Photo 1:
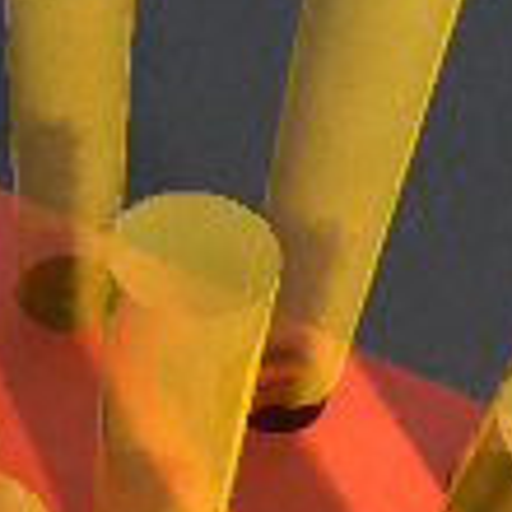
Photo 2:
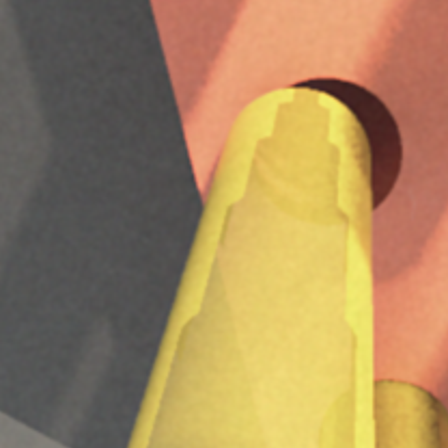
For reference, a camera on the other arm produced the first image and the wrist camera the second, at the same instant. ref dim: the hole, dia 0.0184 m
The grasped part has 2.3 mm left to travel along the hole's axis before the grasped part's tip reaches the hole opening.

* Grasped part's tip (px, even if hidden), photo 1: (285, 368)
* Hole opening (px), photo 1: (271, 388)
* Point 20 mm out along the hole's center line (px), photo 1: (291, 307)
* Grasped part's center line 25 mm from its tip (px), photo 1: (312, 262)
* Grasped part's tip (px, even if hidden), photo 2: (297, 159)
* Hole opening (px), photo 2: (326, 153)
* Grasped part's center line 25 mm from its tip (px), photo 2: (286, 233)
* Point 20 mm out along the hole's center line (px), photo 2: (320, 209)
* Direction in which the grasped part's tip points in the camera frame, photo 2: [-0.01, -0.46, 0.89]
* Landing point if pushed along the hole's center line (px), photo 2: (298, 153)
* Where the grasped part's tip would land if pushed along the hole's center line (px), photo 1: (283, 377)
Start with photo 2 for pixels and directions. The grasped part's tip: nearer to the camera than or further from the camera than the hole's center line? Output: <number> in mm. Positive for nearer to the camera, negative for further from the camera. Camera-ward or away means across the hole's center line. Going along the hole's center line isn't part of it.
-0.6
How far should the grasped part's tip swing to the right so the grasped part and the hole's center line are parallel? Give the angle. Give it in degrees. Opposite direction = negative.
0
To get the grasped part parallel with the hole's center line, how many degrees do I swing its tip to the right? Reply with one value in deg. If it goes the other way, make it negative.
0
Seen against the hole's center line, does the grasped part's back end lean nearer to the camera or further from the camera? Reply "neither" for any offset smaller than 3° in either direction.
neither
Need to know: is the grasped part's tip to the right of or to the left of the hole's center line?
Left
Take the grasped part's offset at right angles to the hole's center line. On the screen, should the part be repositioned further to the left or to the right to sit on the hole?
It should be repositioned further to the right.
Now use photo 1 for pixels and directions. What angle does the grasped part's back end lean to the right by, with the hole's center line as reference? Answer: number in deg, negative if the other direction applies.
0
